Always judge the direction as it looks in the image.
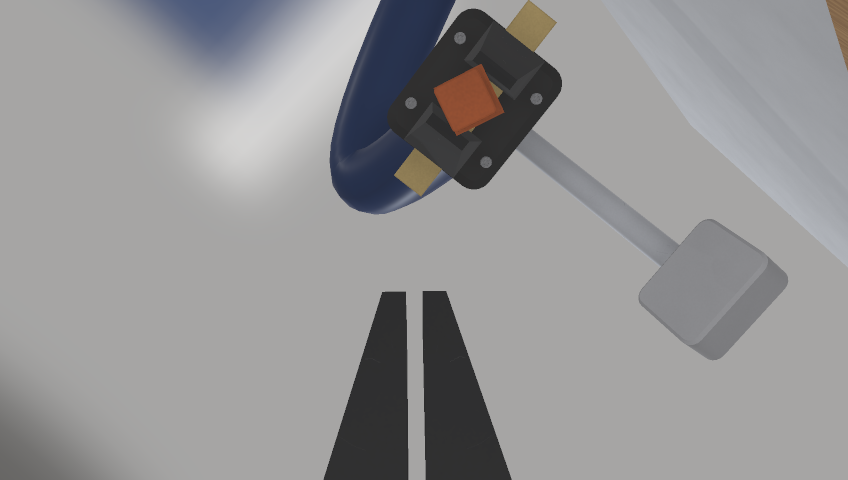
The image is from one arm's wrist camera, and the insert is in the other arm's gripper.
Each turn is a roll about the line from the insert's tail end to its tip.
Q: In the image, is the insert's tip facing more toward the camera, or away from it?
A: toward
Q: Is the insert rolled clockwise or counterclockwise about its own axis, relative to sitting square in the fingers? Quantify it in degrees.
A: clockwise, 26°
